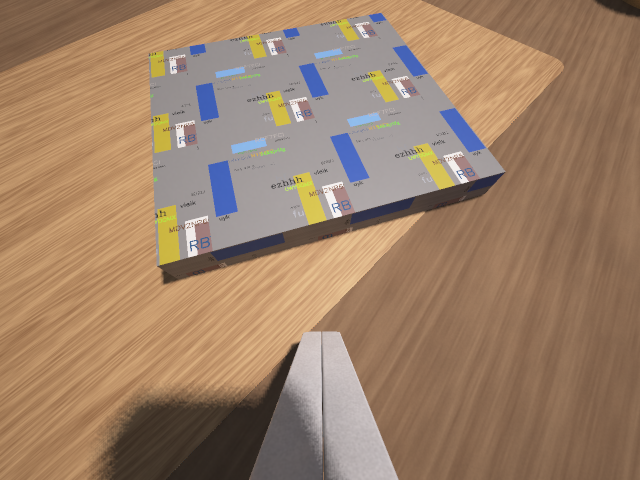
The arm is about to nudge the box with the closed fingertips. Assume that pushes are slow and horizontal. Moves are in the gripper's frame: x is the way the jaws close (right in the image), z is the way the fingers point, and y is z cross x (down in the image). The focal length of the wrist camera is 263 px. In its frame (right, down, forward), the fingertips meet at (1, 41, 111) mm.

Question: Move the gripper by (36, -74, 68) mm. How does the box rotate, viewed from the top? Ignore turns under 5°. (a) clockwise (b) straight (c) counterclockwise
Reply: c
